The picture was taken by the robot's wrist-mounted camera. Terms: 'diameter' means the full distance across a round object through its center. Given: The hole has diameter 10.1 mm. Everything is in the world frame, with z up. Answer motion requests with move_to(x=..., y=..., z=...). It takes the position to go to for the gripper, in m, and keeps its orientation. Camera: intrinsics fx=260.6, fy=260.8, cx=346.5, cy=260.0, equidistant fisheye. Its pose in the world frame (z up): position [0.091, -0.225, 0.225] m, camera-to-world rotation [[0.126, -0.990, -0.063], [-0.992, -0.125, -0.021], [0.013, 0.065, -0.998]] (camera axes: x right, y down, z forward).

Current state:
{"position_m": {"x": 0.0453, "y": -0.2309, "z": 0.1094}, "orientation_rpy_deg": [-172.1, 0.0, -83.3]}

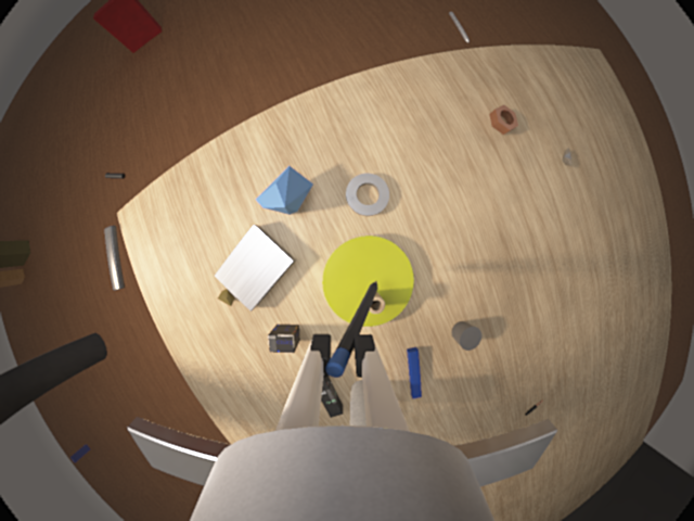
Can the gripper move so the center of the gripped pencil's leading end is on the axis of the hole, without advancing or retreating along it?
move_to(x=0.0236, y=-0.2338, z=0.1094)
